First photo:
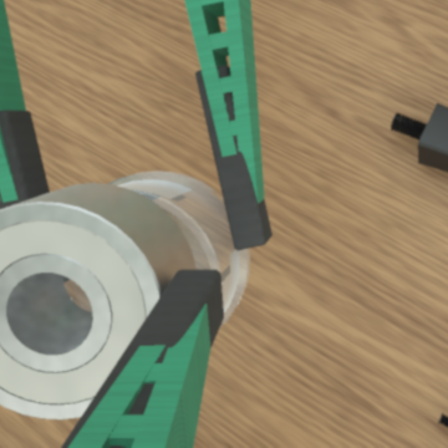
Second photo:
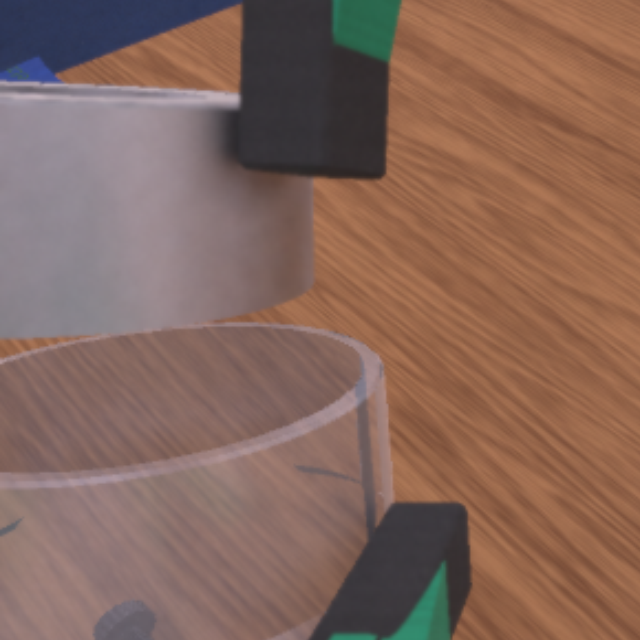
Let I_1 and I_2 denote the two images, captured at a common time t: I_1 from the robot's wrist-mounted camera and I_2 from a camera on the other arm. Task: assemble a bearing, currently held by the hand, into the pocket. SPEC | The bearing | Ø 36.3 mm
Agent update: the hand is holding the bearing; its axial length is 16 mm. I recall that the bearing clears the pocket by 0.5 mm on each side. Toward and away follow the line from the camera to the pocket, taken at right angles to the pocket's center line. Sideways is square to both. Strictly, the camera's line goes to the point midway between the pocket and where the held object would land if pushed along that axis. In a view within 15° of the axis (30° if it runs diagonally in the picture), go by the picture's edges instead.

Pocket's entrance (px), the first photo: (121, 287)
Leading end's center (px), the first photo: (100, 278)
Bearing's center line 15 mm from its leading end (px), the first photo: (53, 311)
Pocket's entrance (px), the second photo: (152, 385)
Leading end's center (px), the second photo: (86, 283)
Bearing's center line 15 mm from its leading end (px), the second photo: (74, 105)
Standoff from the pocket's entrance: 11 mm
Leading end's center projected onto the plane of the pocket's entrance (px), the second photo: (104, 404)
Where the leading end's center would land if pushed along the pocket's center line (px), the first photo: (124, 263)
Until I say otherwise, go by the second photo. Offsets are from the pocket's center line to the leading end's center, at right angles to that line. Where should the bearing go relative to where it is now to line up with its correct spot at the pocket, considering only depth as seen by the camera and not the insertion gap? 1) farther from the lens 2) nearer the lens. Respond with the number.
1
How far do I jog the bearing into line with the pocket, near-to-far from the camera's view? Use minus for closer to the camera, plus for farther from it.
+3 mm
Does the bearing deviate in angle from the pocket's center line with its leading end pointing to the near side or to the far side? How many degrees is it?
Near side, 1°
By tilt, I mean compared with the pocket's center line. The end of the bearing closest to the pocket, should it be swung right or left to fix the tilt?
It should be swung right.
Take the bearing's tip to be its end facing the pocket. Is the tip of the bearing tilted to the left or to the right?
The tip is tilted to the left.
